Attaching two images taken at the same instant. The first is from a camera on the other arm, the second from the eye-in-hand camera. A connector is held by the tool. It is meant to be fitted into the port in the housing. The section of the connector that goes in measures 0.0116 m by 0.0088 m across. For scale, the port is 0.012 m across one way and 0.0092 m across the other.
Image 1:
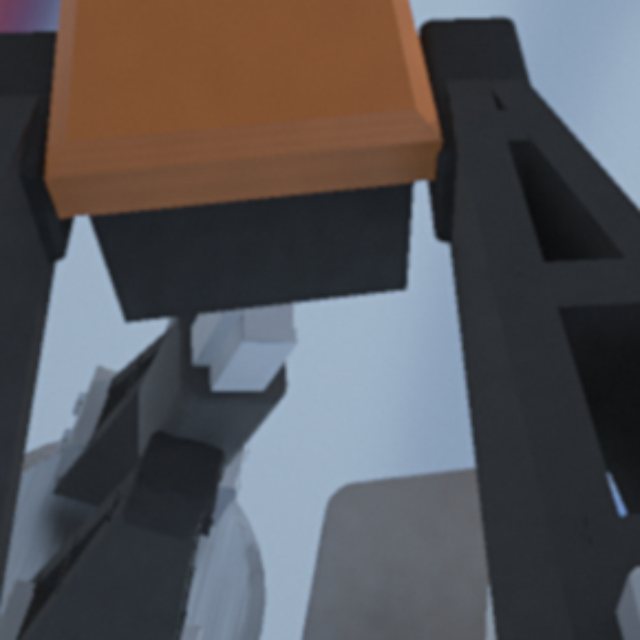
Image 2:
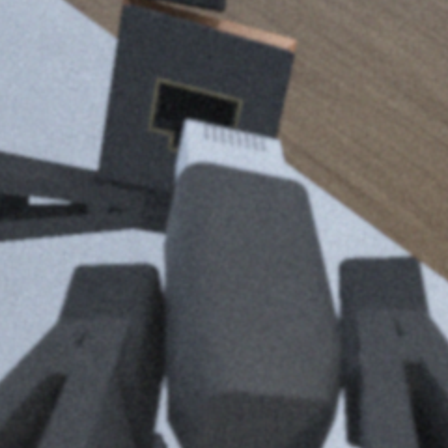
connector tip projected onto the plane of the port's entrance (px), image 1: [249, 158]
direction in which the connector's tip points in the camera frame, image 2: [-0.20, -0.68, 0.70]
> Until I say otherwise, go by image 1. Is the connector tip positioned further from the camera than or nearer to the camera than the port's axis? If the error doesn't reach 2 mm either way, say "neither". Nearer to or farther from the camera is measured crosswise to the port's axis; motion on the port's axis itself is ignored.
further
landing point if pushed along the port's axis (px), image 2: [224, 126]
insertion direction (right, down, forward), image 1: [0.04, -0.64, -0.76]
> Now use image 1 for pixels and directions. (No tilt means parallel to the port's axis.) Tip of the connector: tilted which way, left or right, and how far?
19° to the right
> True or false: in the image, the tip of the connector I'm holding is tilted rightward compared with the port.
True
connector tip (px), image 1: [267, 296]
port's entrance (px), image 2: [195, 114]
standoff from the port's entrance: 25.6 mm
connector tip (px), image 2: [227, 153]
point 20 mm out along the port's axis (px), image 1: [273, 303]
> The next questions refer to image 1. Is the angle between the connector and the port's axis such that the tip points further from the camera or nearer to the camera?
nearer
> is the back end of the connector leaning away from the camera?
yes
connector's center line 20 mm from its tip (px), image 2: [239, 245]
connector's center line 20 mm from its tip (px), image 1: [224, 363]
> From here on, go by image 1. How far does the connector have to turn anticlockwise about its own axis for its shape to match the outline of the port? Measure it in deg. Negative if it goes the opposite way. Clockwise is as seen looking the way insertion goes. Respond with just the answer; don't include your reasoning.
1
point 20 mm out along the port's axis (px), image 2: [193, 132]
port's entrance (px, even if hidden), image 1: [259, 193]
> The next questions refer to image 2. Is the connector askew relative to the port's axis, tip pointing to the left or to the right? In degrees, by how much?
left, 1°
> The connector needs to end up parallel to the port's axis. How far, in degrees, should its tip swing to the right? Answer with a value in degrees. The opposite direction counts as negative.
1
